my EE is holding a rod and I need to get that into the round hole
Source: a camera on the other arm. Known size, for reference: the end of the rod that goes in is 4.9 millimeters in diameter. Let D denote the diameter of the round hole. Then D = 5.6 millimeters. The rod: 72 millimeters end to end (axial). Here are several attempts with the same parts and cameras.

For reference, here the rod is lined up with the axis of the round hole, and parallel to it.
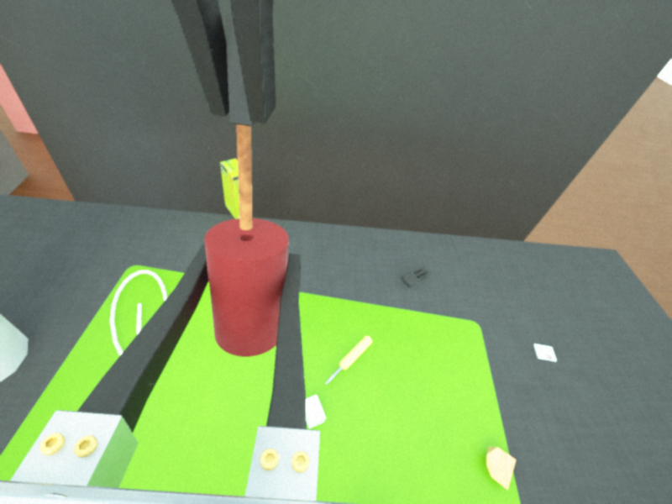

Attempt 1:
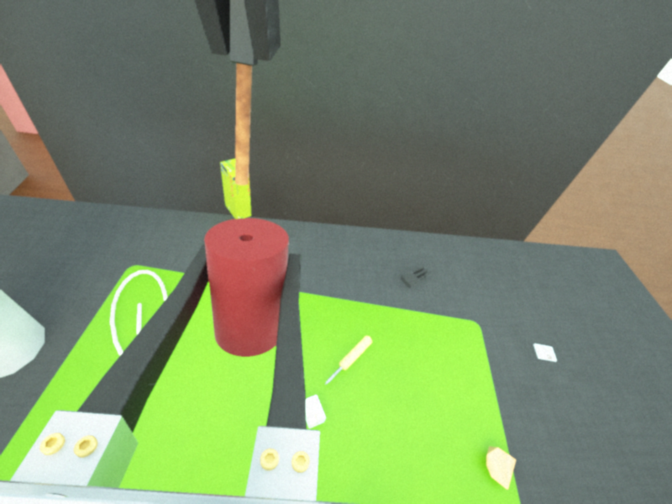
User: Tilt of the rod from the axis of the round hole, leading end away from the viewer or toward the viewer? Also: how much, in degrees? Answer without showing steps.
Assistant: Toward, 1.1 degrees

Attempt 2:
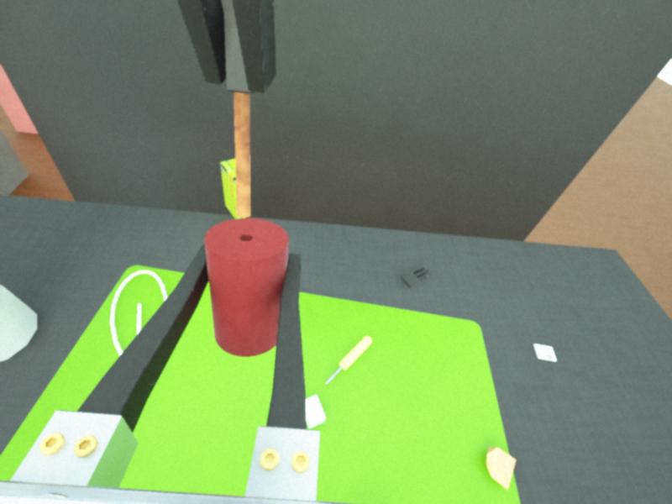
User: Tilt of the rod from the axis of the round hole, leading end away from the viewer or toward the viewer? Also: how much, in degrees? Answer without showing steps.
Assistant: Toward, 6.9 degrees

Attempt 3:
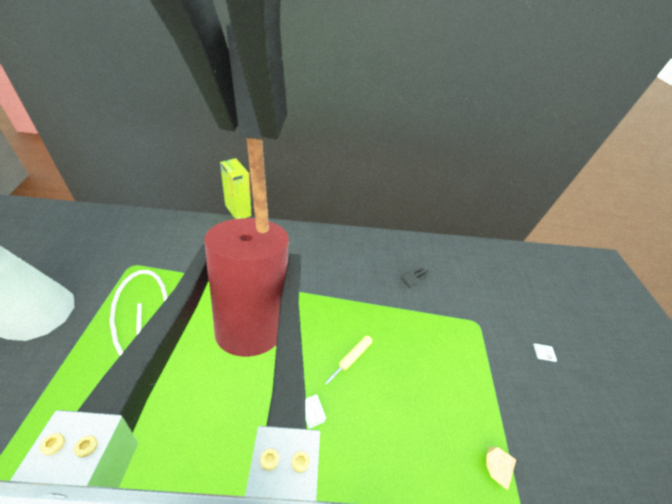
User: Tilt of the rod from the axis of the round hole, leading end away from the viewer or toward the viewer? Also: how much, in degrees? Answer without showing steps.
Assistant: Away, 12.2 degrees

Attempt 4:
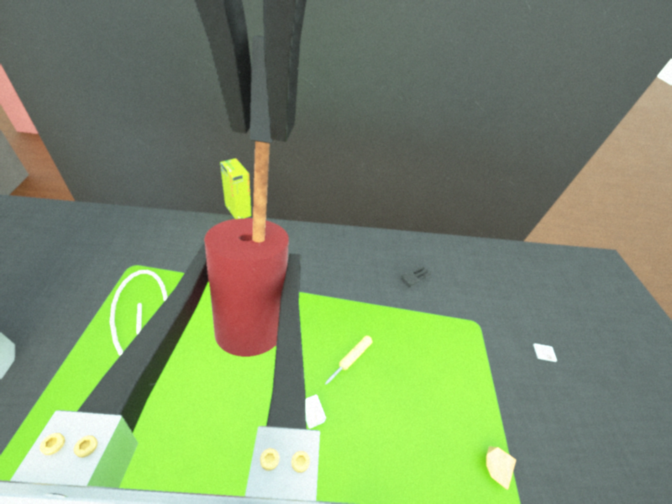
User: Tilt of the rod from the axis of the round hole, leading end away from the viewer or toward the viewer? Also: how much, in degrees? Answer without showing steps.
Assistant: Away, 0.7 degrees

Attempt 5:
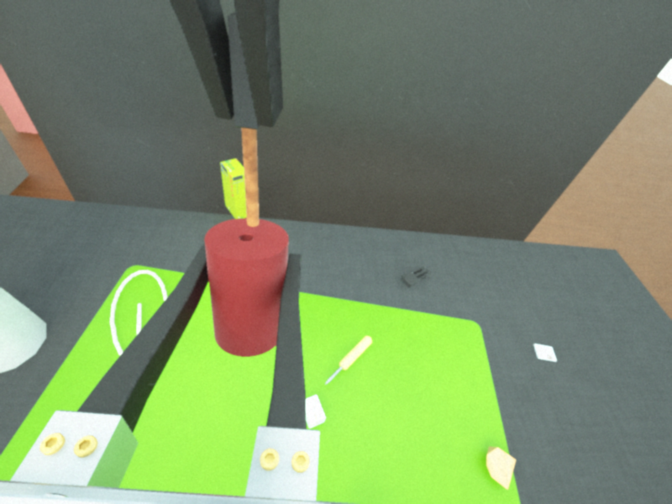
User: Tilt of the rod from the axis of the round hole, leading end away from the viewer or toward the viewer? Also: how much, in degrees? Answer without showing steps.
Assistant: Away, 8.2 degrees

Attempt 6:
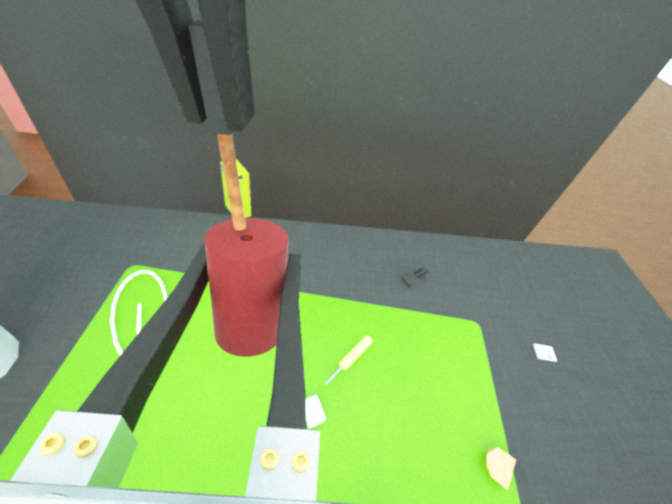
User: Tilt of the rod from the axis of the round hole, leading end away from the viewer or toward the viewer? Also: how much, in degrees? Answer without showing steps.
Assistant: Away, 7.6 degrees
